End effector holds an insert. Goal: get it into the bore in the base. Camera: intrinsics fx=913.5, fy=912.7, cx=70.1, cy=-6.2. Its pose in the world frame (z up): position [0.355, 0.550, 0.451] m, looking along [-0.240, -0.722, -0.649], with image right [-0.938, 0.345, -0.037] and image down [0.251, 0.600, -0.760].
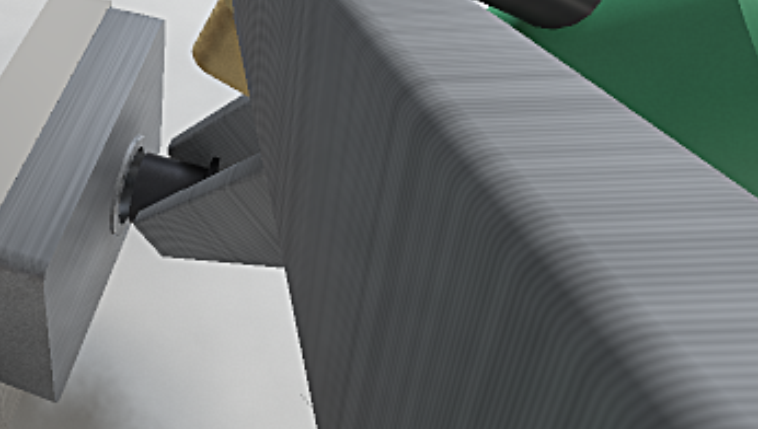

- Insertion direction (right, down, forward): [-0.93, -0.21, 0.30]
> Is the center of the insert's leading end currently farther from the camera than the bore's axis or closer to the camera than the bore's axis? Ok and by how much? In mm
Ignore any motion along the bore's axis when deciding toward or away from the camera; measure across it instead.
Unclear from this view: somewhere between 2.0 mm closer and 14.0 mm farther. I'd look again from closer, or from another side.
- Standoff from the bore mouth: 2.2 mm
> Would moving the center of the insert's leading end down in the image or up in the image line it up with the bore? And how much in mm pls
Down, 0.2 mm
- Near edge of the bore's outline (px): x=124, y=183
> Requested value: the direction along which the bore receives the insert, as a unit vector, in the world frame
[0.75, -0.67, 0.00]
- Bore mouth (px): x=131, y=185
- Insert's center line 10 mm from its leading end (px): x=168, y=195
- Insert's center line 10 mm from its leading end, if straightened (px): x=167, y=195
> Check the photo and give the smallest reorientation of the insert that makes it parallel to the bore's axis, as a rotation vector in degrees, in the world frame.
[1, 1, -2]
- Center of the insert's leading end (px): x=138, y=187
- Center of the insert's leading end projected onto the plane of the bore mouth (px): x=132, y=185
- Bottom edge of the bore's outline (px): x=121, y=224
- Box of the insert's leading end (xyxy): [128, 152, 148, 222]
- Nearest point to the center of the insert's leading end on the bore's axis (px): x=138, y=187
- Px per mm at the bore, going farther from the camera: 0.6
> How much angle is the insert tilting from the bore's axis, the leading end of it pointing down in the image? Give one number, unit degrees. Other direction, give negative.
+1
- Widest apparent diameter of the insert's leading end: 73 px
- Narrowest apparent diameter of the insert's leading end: 10 px
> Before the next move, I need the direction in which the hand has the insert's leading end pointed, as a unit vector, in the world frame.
[0.77, -0.64, 0.03]
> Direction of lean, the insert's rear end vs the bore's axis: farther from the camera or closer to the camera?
Farther
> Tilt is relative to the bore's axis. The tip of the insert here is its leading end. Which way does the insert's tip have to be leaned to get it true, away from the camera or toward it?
Away
